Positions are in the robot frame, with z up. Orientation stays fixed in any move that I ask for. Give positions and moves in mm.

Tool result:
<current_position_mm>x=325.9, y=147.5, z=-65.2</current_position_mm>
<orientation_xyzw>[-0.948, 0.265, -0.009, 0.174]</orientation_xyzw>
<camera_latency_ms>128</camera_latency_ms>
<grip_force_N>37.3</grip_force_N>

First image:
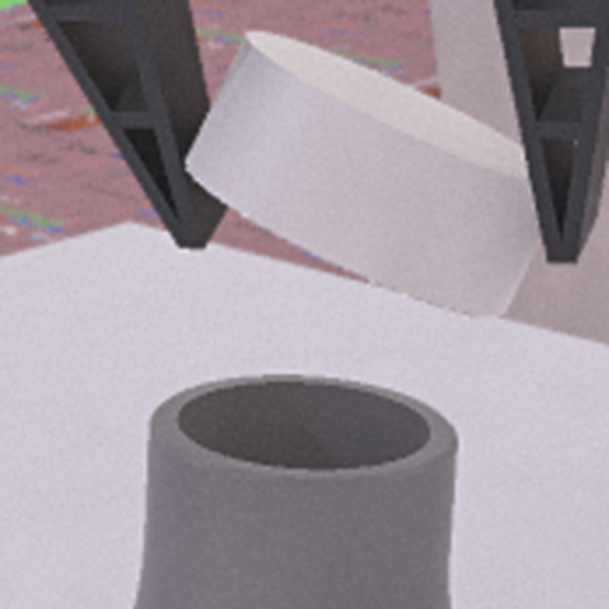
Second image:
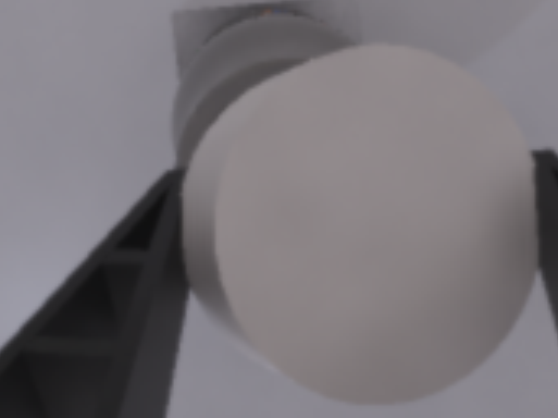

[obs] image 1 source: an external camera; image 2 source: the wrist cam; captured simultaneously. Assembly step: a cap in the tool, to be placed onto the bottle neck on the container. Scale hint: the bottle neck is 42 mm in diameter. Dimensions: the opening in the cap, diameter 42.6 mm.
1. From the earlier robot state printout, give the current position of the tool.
x=325.9, y=147.5, z=-65.2
